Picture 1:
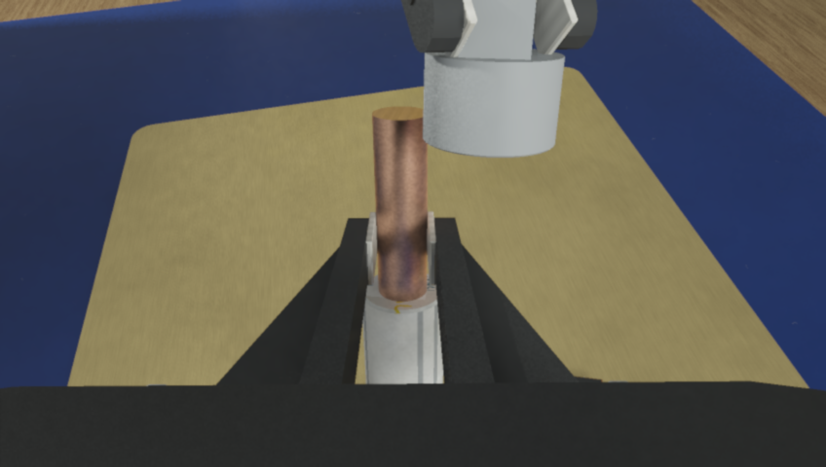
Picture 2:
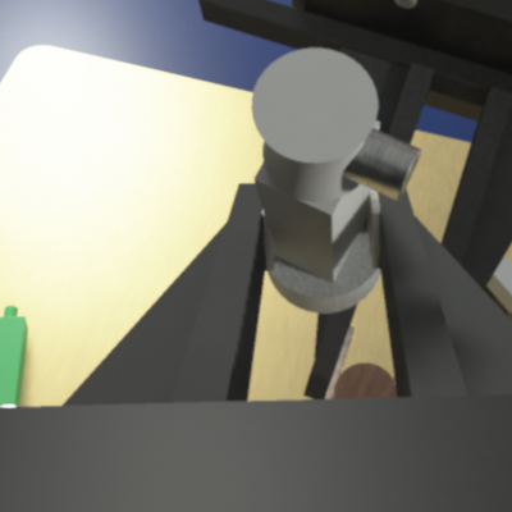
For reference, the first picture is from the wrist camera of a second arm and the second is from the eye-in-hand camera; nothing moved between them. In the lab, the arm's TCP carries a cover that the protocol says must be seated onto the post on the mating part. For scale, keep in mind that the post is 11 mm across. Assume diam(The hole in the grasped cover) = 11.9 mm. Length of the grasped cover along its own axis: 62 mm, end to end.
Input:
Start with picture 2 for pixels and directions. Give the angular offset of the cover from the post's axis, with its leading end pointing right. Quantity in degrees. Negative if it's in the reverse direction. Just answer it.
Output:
2
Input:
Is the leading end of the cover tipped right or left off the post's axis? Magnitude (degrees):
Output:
Right, 2 degrees
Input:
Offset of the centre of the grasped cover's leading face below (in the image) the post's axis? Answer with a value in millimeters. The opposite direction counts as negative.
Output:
-25
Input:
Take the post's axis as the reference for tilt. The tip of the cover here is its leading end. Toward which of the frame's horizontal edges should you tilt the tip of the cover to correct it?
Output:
Toward the bottom edge
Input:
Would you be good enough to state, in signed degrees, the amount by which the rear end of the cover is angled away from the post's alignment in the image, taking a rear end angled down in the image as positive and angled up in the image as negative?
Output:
+2°
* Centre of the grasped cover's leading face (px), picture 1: (487,140)
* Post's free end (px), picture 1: (399,112)
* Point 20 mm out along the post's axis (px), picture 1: (398,4)
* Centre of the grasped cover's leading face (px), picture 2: (324,255)
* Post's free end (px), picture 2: (365,394)
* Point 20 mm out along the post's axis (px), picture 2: (375,378)
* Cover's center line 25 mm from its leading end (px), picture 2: (321,212)
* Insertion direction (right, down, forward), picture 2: [-0.04, 0.35, 0.94]
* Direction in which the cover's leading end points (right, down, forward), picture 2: [0.00, 0.32, 0.95]
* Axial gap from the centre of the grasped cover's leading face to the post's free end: 1 mm
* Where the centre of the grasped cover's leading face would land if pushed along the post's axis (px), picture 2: (324,256)
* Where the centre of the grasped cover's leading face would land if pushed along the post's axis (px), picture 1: (487,144)
